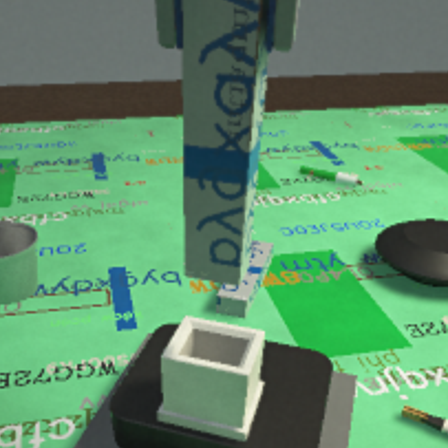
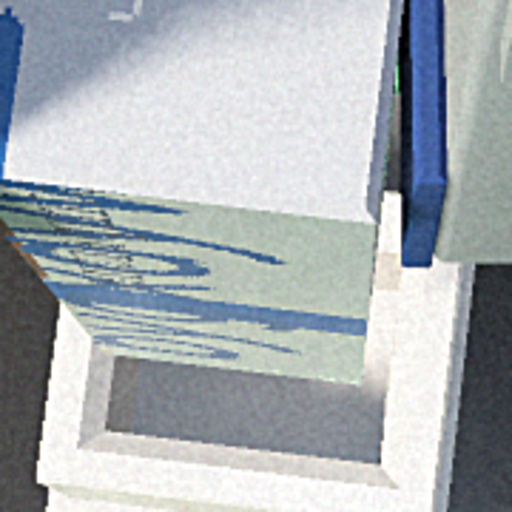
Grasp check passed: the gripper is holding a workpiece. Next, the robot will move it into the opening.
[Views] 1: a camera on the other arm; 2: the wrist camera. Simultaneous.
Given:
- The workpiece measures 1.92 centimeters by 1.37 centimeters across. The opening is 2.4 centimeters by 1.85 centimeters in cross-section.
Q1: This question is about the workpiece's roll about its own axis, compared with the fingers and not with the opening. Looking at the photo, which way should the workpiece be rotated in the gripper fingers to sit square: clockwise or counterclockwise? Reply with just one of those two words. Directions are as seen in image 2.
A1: counterclockwise
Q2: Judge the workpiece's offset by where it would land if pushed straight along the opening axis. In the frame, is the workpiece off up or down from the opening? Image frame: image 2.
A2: up
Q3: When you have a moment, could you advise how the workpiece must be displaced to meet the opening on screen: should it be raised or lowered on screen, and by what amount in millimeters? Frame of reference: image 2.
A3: Lowered, 1 mm
